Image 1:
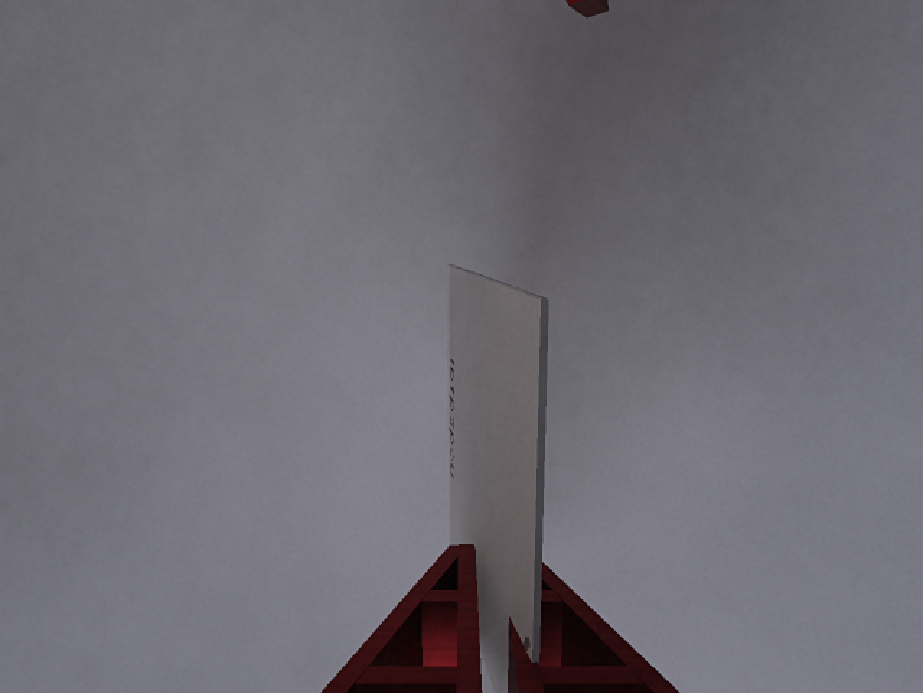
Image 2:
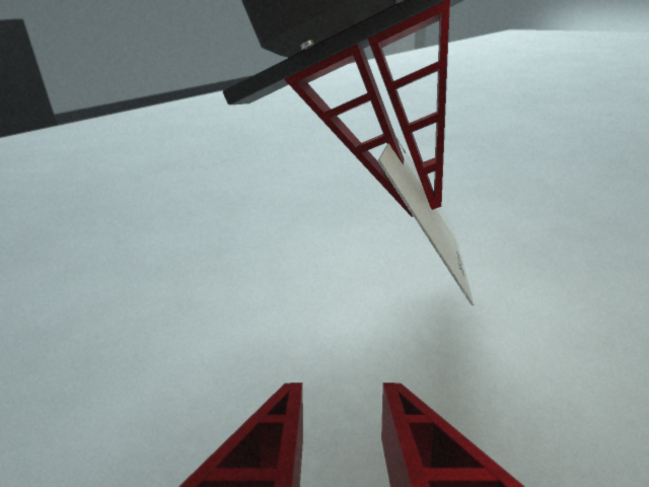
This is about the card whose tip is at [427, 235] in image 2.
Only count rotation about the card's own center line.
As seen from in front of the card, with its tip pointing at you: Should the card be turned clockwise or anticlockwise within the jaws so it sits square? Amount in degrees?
12° clockwise
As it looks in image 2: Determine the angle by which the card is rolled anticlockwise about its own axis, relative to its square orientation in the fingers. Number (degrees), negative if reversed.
12
